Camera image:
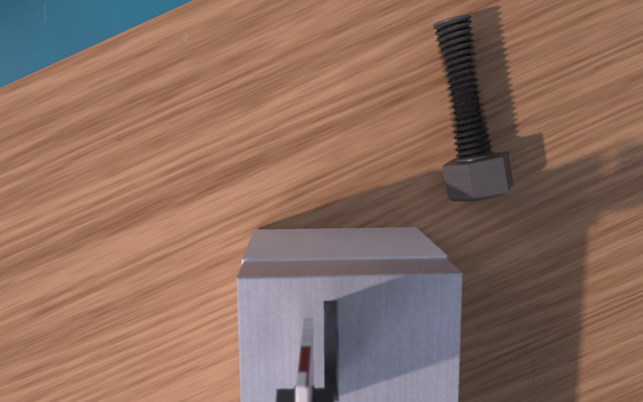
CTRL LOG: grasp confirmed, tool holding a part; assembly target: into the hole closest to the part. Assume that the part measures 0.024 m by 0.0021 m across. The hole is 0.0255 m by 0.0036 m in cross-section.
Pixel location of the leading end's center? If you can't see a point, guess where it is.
[309, 367]
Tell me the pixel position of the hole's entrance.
[331, 351]
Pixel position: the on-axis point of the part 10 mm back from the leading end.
[307, 389]
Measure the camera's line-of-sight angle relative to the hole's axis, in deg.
24.2
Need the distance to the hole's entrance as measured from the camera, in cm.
13.3 cm
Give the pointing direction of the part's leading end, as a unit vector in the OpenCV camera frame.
[0.01, -0.15, 0.99]
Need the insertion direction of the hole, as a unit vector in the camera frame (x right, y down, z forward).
[-0.04, -0.14, 0.99]
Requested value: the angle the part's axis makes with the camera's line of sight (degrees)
25.9
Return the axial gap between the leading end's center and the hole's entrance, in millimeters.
5.3
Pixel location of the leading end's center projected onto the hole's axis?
[332, 361]
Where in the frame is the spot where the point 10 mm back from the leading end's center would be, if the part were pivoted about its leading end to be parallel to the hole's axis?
[309, 389]
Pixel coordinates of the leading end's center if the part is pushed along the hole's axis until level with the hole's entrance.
[308, 357]
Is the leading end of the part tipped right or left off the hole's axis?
right
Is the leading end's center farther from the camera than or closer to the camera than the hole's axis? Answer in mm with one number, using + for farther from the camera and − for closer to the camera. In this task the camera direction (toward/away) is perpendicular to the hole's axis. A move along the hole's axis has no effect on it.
+1.0
